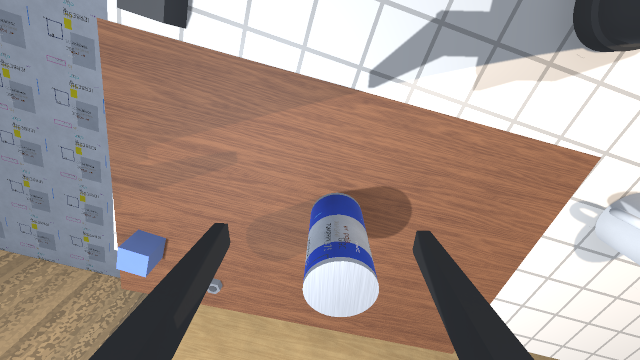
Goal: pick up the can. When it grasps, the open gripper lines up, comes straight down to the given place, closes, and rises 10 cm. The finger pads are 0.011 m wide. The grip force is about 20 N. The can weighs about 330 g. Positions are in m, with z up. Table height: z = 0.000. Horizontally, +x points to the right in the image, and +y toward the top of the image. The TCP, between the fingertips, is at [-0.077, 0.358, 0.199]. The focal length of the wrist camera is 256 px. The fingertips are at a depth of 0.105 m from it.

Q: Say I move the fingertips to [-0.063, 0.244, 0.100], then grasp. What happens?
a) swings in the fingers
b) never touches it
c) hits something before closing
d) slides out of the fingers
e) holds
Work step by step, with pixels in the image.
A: Open fingertips: [298, 270] and [378, 273]
Their height above the table: 0.100 m
Way in: clear.
The fingers overlap it by 0.022 m from their tips.
Width at the pads: 0.065 m
Once gripped, the pads press on it head-on.
Weight: about 330 g
Center of mass: [337, 245], 0.001 m horizontally from the middle of where it's gripped
The pads can hold that.
Answer: e
